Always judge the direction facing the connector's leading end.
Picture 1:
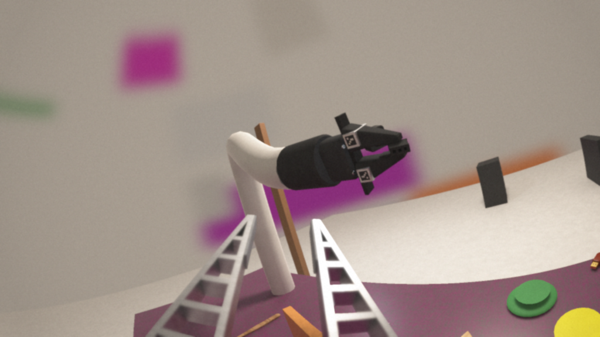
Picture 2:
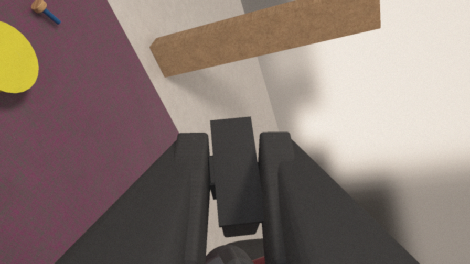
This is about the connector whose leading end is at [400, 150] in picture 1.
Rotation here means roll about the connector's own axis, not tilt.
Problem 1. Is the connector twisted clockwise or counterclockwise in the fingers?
clockwise
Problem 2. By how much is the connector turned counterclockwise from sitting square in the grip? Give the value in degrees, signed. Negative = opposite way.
-6
